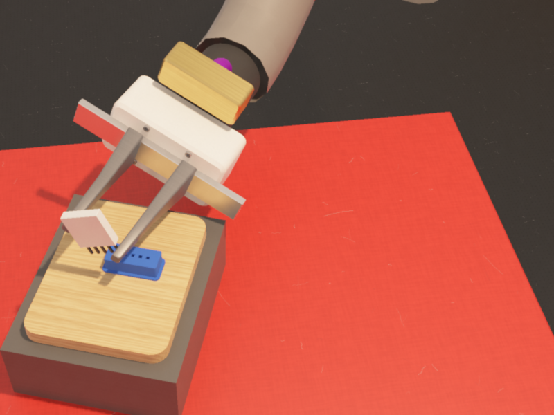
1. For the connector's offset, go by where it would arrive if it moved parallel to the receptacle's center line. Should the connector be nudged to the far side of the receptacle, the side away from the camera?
Yes
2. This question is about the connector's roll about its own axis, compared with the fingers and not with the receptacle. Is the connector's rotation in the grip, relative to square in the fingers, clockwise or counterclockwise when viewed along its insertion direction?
Counterclockwise
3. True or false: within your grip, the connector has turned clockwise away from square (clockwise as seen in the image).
False
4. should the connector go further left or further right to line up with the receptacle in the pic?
further right
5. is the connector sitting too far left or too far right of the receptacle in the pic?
too far left
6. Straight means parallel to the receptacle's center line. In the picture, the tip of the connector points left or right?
right
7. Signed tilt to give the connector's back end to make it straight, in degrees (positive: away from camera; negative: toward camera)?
-8.6°
